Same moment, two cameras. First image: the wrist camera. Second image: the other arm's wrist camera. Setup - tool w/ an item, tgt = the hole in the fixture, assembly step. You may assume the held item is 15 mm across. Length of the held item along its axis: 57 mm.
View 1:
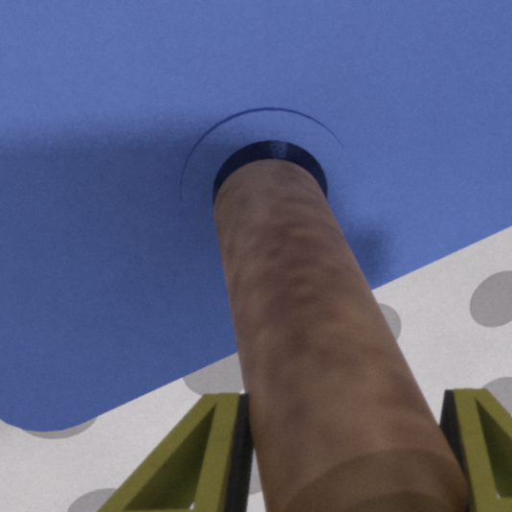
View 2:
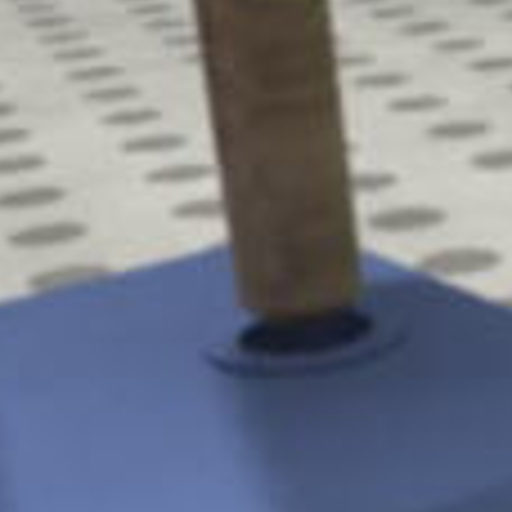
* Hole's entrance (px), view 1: [271, 194]
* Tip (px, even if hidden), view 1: [268, 204]
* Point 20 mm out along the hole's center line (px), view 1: [297, 264]
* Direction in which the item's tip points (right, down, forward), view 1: [-0.31, -0.51, 0.80]
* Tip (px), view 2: [303, 308]
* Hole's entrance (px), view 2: [305, 330]
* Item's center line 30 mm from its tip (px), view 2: [269, 60]
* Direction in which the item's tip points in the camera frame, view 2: [0.06, 0.93, 0.37]
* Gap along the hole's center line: 0.0032 m
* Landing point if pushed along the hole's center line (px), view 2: [306, 333]
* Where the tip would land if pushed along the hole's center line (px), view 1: [265, 195]
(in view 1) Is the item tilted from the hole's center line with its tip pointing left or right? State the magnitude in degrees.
Right, 1 degree
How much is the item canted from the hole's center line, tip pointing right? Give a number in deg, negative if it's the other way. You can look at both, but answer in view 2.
0
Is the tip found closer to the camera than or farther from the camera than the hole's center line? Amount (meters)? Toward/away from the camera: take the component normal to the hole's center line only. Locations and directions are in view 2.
Closer, 0.0009 m
